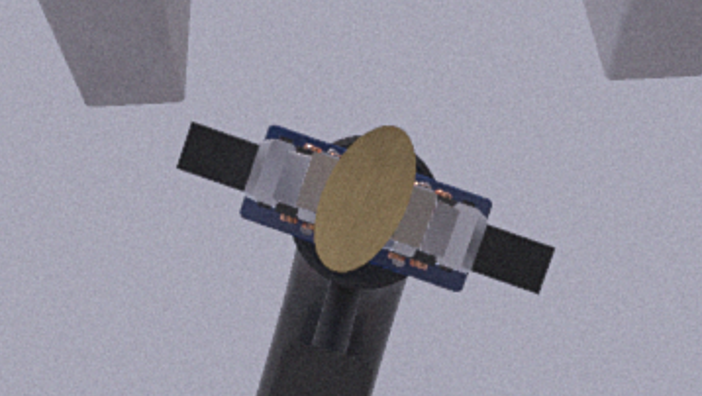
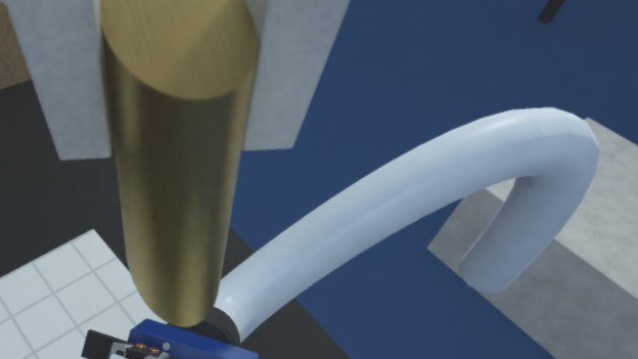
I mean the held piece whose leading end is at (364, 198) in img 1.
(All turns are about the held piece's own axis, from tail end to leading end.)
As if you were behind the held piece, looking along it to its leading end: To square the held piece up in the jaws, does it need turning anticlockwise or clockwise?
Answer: Clockwise
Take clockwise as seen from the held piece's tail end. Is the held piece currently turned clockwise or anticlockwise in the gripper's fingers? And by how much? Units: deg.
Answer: 7° anticlockwise
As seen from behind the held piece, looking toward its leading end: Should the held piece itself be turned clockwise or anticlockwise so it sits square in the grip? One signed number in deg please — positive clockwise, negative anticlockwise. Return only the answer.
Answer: +7
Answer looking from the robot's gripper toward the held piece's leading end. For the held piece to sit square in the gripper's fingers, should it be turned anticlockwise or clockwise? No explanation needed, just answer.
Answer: Clockwise
